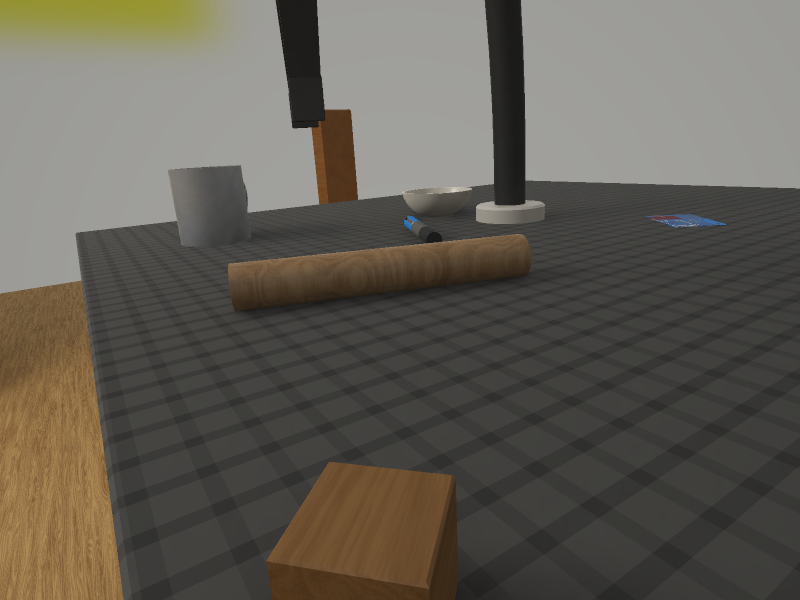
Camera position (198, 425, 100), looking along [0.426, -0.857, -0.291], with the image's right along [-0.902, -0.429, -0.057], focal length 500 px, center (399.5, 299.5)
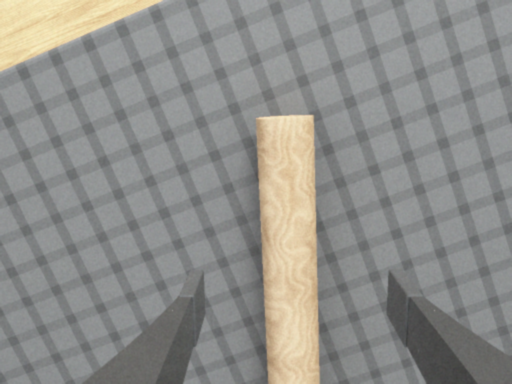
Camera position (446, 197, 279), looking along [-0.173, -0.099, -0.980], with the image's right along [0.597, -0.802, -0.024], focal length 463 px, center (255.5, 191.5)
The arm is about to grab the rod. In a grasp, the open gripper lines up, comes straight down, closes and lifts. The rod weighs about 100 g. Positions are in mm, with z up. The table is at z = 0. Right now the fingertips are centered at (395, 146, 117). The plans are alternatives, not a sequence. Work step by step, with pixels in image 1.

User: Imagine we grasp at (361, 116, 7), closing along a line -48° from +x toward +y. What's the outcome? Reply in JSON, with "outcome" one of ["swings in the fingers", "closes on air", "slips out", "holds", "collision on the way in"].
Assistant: Open fingertips: (376, 273) and (400, 295)
Their height above the table: 7 mm
Way in: clear.
The fingers overlap it by 26 mm from their tips.
Width at the pads: 32 mm
Once gripped, the pads press on it head-on.
Weight: about 100 g
Center of mass: (385, 270), 1 mm horizontally from the middle of where it's gripped
The pads can hold that.
Answer: {"outcome": "holds"}

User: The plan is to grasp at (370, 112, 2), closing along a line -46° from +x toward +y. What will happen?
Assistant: Open fingertips: (367, 276) and (392, 298)
Their height above the table: 2 mm
Way in: clear.
The fingers overlap it by 30 mm from their tips.
Width at the pads: 32 mm
Once gripped, the pads press on it head-on.
Weight: about 100 g
Center of mass: (385, 270), 3 mm horizontally from the middle of where it's gripped
The pads can hold that.
Answer: It's held firmly, and lifts cleanly.
